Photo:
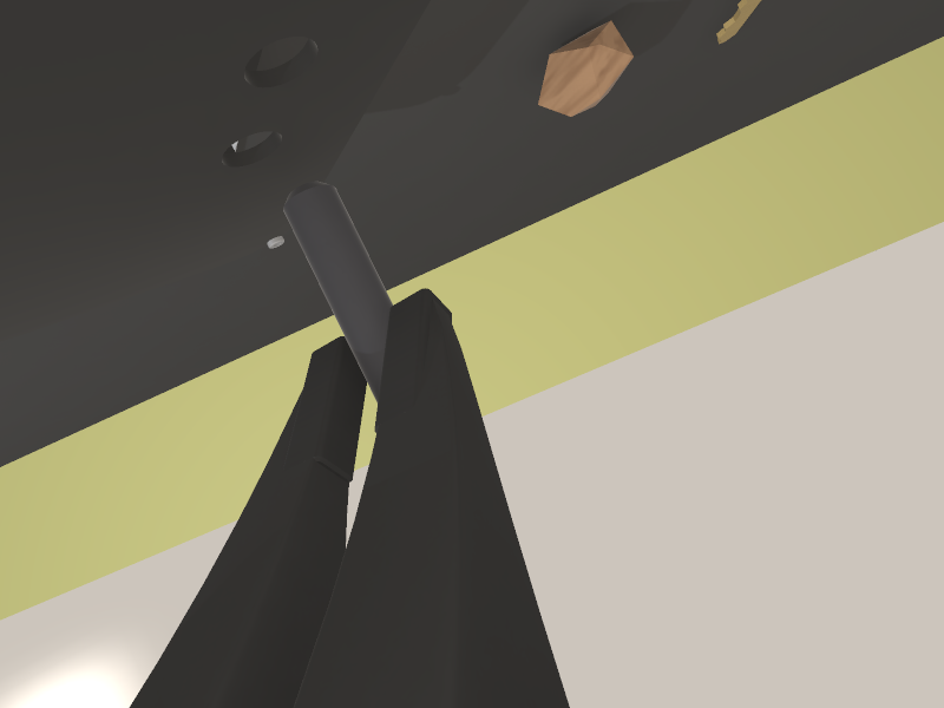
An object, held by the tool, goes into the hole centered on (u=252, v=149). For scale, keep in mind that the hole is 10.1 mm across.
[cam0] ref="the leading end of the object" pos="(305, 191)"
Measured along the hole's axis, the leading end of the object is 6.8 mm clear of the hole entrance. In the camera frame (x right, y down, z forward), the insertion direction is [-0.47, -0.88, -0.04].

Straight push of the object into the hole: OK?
No. Tilt the object's tail end 3° to the far side, pivoting on its tip. Shift the object 5 mm left and 8 mm to the near side. Then push it straight in.
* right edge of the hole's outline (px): (281, 136)
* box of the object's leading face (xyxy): [288, 181, 322, 200]
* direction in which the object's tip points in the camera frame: [-0.44, -0.90, 0.02]
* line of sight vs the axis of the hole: 67°
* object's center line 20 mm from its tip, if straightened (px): (360, 293)
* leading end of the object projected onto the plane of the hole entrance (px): (287, 156)
